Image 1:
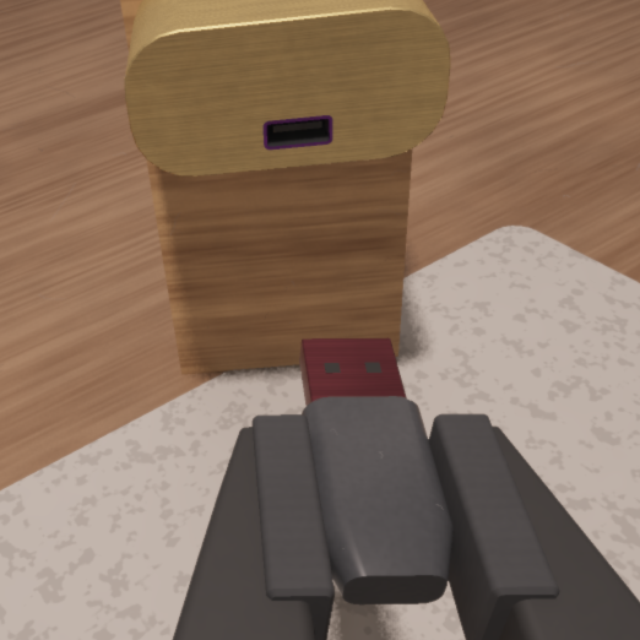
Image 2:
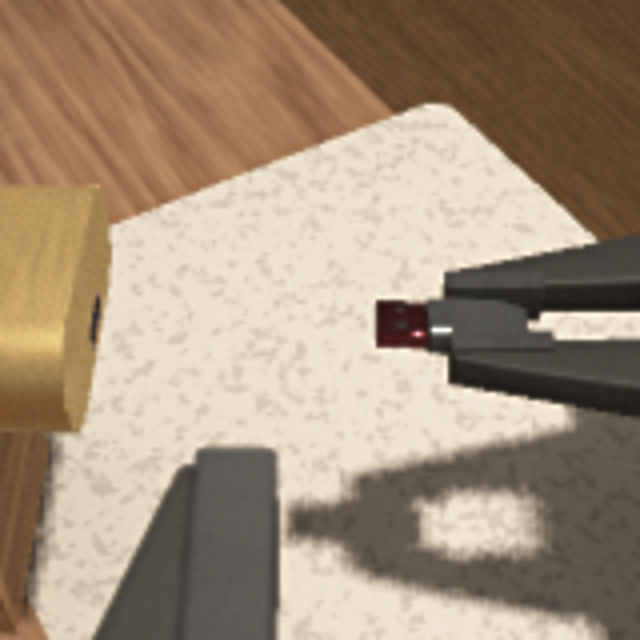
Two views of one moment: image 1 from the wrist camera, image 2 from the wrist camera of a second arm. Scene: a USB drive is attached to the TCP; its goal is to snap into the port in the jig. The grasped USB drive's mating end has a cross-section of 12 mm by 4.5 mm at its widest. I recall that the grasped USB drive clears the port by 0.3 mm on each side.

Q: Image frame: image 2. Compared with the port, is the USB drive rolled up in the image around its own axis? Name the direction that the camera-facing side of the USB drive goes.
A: Yes
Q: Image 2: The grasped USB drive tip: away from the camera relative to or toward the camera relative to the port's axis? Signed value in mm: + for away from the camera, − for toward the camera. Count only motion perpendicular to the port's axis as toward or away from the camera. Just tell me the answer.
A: -0.9
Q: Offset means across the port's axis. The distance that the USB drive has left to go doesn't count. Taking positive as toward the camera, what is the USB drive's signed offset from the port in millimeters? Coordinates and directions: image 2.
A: +0.9 mm
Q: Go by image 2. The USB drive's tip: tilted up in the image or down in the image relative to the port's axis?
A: Up
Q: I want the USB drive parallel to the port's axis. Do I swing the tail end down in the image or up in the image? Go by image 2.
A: Up
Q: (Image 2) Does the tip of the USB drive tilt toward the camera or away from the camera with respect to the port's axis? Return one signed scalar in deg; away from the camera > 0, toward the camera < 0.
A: -2
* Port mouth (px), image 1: [298, 132]
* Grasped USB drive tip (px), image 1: [344, 349]
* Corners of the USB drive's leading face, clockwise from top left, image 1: [301, 337], [390, 336], [385, 360], [298, 361]
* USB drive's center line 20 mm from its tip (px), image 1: [369, 469]
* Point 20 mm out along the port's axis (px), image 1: [309, 183]
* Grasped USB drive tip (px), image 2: [375, 323]
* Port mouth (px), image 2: [95, 320]
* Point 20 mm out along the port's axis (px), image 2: [179, 321]
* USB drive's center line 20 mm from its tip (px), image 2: [461, 326]
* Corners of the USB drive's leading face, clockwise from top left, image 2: [375, 299], [376, 333], [375, 348], [373, 313]
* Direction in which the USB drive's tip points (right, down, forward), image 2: [-1.00, -0.04, -0.03]
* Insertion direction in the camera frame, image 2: [-1.00, -0.01, 0.01]
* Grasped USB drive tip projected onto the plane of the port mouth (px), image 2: [94, 320]
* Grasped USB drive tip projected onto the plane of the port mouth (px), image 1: [295, 130]
